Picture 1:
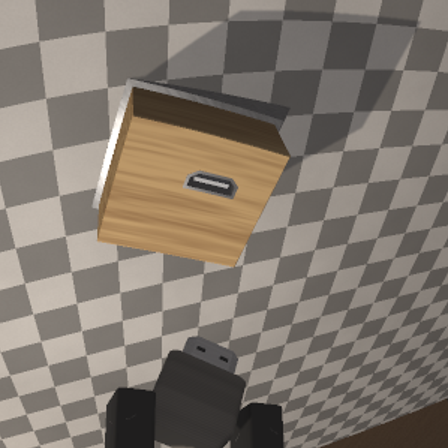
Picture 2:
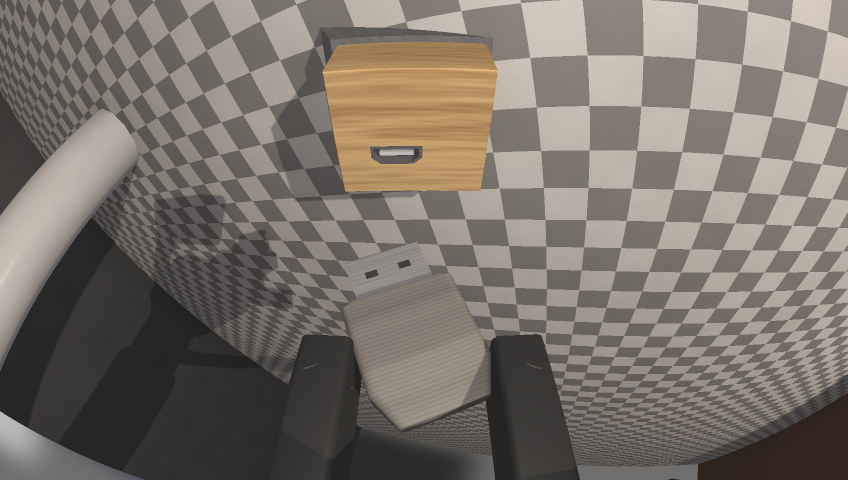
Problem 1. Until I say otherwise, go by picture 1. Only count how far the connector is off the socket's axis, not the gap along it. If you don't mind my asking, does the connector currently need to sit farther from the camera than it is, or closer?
closer
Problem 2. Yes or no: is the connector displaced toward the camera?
No
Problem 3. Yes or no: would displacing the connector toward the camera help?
Yes
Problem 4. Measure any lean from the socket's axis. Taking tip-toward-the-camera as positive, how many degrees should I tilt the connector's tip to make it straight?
11 degrees
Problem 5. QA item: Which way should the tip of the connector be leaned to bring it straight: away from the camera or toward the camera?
The tip should be leaned 11° toward the camera.
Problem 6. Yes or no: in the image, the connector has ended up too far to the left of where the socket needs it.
Yes
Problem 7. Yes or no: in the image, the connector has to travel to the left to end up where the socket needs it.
No
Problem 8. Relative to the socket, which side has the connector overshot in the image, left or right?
Left
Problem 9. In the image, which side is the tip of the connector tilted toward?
Right
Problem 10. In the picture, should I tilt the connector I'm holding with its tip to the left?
Yes
